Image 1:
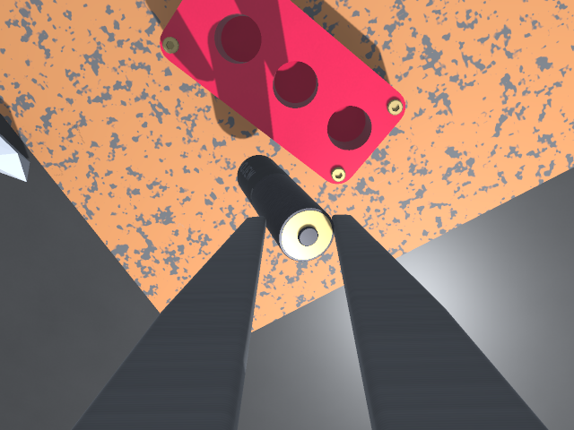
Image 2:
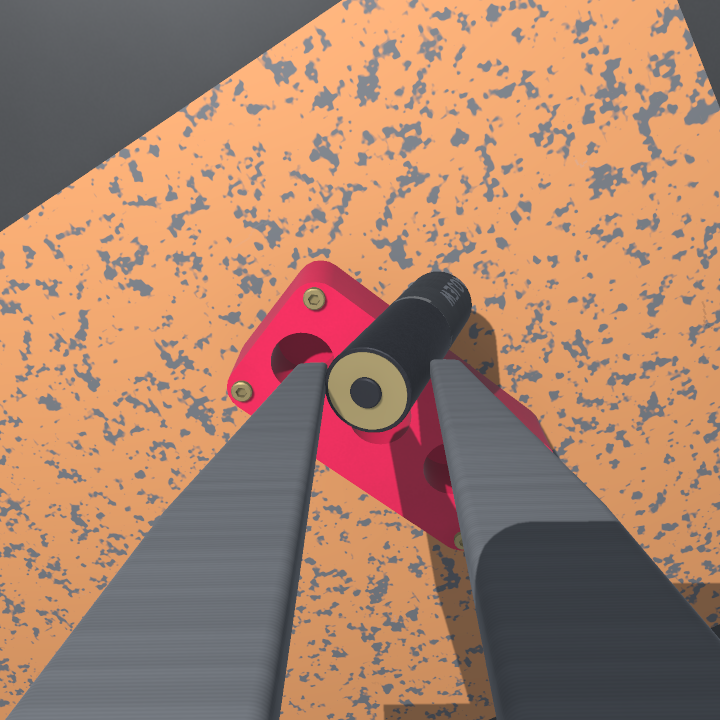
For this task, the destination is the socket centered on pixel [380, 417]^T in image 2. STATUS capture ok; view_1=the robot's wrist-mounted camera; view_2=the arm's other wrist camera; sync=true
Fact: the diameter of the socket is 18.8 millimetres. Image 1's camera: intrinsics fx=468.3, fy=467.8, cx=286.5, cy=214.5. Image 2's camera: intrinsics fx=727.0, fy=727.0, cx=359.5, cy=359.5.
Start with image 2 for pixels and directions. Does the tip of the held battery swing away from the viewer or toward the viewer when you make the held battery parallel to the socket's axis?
toward

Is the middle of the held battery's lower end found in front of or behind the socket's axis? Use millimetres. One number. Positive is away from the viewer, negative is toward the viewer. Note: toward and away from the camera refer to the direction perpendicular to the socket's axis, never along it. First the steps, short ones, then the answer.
Tip at (439, 303), socket at (380, 417)
Gap along the axis ≈ 3.8 mm
Pushed straight in, it lands at (438, 299)
Its miss has a component of 109.8 px toward the viewer
Scale that way ≈ 3.16 px/mm
Offset = 109.8 / 3.16 = 34.7 mm
Final answer: -34.7

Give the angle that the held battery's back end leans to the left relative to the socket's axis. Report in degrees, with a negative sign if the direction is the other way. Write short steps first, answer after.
Tip at (439, 303)
50 mm back along its center line: (388, 365)
If it were straight, that would be at (459, 376)
The difference has a component of 69.3 px to the left
At about 4.67 px/mm, that's 69.3 / 4.67 = 14.8 mm
Its back end leans asin(14.8 / 50) = 17° that way, so its tip points to the right
Final answer: 17
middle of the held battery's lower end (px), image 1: (257, 175)
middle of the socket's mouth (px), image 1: (295, 85)
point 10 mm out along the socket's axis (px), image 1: (295, 87)
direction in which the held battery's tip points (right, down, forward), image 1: [-0.29, -0.36, 0.89]
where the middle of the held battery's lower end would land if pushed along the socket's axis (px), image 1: (258, 173)

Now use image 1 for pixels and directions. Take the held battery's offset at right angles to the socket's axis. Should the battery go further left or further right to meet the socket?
right

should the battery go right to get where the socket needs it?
yes
